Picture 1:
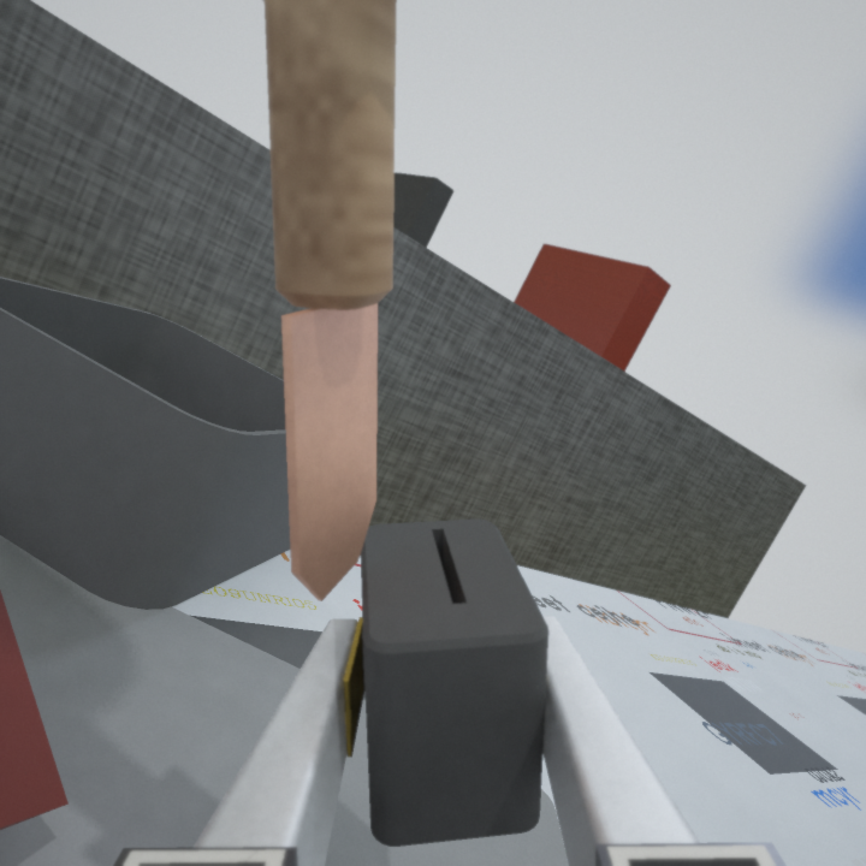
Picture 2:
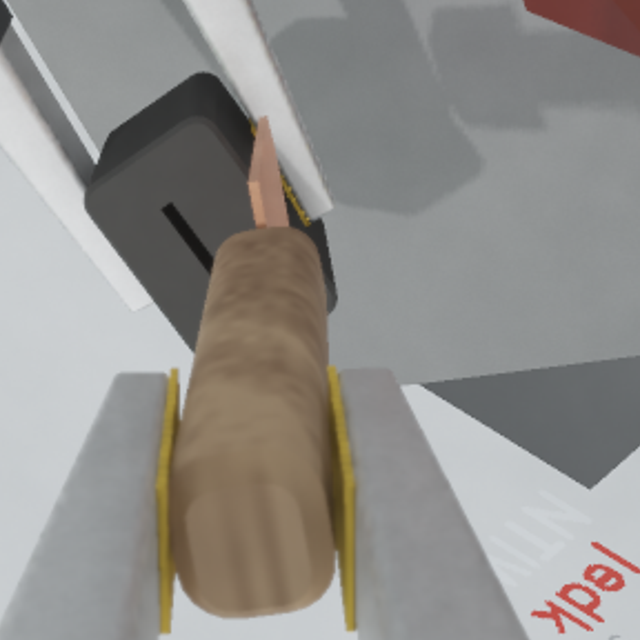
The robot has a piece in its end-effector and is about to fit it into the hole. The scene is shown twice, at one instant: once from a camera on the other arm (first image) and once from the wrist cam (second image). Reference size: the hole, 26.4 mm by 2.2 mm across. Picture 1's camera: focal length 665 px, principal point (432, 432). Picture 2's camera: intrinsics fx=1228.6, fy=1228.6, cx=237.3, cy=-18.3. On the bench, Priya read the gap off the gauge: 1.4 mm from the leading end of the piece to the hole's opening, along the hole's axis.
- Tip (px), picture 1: (339, 579)
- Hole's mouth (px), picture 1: (447, 562)
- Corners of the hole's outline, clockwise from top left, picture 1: (431, 529), (443, 528), (467, 603), (452, 604)
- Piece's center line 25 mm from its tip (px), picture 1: (337, 423)
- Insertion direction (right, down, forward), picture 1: [0.01, 0.96, 0.28]
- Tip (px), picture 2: (279, 180)
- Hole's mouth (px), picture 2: (213, 269)
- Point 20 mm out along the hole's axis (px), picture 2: (210, 321)
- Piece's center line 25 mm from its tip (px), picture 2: (274, 233)
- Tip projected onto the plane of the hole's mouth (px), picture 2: (278, 178)
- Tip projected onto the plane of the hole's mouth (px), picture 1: (339, 588)
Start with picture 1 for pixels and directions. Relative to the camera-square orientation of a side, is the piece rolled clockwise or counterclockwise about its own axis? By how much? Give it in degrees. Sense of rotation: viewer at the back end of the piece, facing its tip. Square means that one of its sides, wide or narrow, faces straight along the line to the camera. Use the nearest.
26° clockwise
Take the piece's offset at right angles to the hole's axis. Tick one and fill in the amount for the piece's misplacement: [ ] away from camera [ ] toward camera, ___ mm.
Toward camera, 7.3 mm
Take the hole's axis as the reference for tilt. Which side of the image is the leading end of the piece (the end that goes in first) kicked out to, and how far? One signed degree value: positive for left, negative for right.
2°
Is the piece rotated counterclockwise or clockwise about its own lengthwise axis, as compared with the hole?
Clockwise
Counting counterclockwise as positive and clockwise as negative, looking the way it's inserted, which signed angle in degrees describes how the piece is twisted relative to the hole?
-25°
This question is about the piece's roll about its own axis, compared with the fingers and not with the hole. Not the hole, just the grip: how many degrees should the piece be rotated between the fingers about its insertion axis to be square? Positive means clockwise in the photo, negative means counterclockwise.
9°
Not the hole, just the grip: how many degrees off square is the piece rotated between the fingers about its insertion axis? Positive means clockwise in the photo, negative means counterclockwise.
-9°
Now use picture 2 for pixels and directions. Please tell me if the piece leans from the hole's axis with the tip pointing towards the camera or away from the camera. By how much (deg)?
1° away
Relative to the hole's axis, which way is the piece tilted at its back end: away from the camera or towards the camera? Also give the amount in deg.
1° towards
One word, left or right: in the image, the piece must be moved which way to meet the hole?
left
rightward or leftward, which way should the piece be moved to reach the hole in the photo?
leftward
